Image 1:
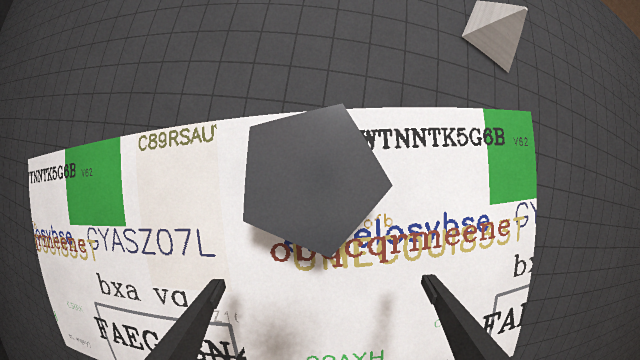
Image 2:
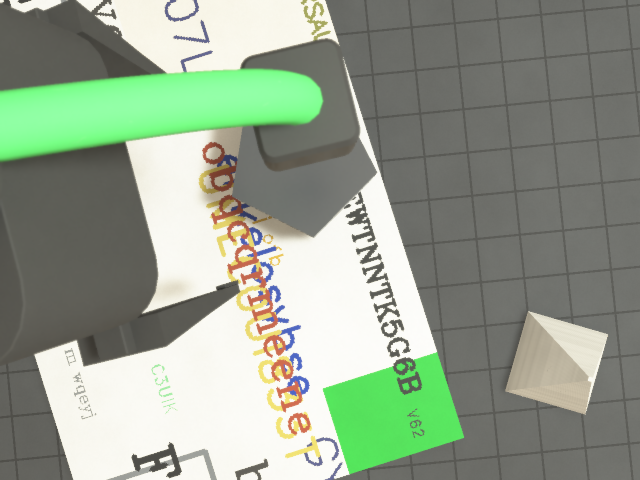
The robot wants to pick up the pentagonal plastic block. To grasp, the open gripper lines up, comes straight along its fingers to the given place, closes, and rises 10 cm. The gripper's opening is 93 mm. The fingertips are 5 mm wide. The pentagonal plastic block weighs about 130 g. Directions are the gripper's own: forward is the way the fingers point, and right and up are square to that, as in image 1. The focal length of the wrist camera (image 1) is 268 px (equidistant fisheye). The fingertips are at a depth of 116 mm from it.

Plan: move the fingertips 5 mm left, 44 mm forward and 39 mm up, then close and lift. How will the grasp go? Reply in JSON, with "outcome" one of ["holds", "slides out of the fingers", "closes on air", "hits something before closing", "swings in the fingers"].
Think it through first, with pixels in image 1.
Open fingertips: [231, 179] and [396, 175]
Their height above the table: 19 mm
Way in: clear.
The fingers overlap it by 18 mm from their tips.
Width at the pads: 73 mm
Once gripped, the pads press on it head-on.
Weight: about 130 g
Center of mass: [312, 178]
The pads can hold that.
Answer: {"outcome": "holds"}
